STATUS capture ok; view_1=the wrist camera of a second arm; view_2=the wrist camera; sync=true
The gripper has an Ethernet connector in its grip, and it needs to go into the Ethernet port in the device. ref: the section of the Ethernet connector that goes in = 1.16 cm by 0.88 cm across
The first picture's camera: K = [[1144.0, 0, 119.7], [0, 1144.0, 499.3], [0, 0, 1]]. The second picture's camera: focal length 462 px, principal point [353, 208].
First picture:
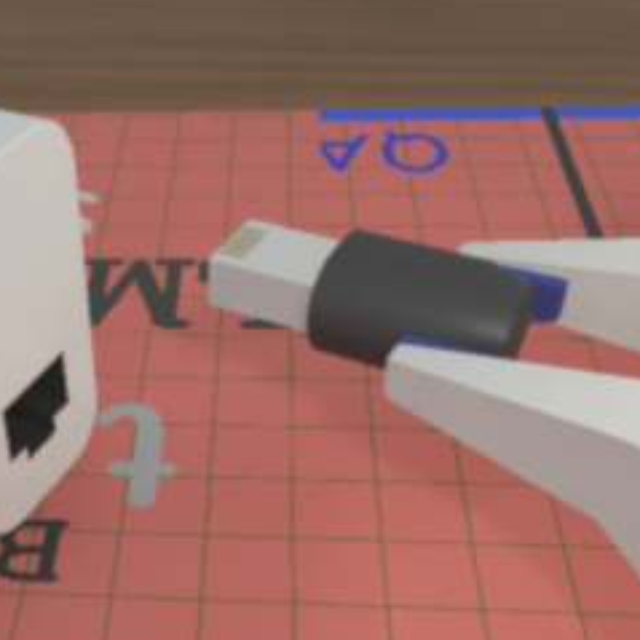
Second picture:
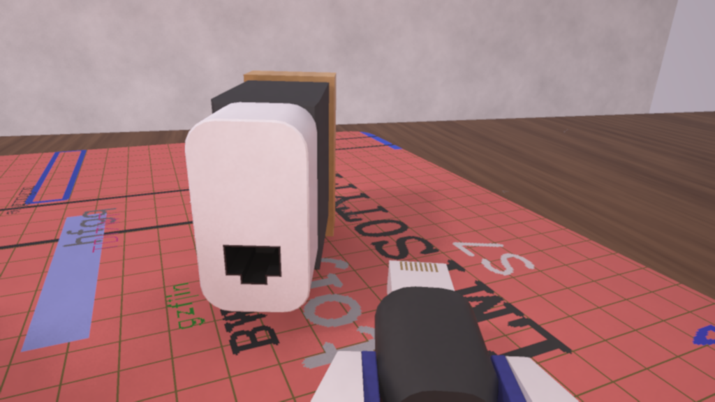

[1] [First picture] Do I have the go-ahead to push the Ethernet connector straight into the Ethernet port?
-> Not yet. Shift the Ethernet connector 23.5 mm down in the image and 26.8 mm closer to the camera. Then guide it straight in.
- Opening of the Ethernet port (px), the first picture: [36, 406]
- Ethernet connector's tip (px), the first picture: [228, 260]
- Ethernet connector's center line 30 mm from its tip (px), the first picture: [448, 318]
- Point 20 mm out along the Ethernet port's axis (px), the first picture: [189, 456]
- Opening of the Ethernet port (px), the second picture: [252, 260]
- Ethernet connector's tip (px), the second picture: [415, 275]
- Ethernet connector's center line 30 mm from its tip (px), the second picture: [434, 378]
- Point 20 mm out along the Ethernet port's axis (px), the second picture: [229, 312]
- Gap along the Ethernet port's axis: 7.1 mm
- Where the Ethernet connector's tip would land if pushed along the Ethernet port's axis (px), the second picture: [412, 259]
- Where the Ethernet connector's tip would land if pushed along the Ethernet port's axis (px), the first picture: [180, 249]
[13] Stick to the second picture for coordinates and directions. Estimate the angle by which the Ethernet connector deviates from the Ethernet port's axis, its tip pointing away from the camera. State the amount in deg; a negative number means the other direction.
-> -0.2
